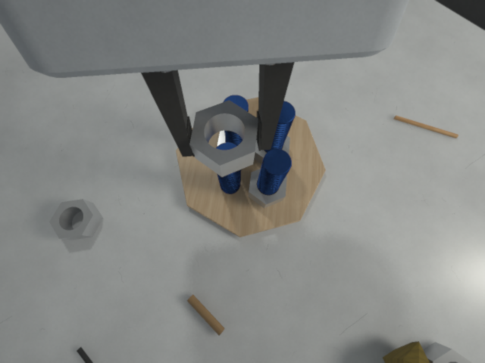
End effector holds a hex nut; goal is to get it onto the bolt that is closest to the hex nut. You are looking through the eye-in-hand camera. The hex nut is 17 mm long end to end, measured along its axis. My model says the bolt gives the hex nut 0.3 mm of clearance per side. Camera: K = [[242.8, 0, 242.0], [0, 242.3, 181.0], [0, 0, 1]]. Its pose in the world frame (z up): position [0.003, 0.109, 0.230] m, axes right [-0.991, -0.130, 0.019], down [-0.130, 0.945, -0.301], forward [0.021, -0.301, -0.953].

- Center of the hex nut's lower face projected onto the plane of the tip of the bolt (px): (227, 163)
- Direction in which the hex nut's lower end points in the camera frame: [-0.02, 0.31, 0.95]
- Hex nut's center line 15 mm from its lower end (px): (224, 133)
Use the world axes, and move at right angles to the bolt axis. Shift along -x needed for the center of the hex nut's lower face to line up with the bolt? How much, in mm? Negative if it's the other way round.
-1.4
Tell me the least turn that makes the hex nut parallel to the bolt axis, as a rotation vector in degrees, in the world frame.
[0, 0, 0]
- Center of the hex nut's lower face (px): (226, 146)
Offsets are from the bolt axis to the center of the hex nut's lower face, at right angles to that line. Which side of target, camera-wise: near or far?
Near.
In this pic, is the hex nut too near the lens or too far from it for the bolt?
Too near
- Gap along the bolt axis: 26.2 mm
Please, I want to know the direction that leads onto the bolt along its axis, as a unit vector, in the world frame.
[0.00, 0.00, -1.00]
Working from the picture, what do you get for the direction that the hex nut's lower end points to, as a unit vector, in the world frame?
[0.00, 0.00, -1.00]
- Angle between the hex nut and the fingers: 24 deg
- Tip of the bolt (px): (227, 154)
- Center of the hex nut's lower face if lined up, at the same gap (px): (225, 136)
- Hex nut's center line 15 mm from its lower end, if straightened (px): (224, 133)
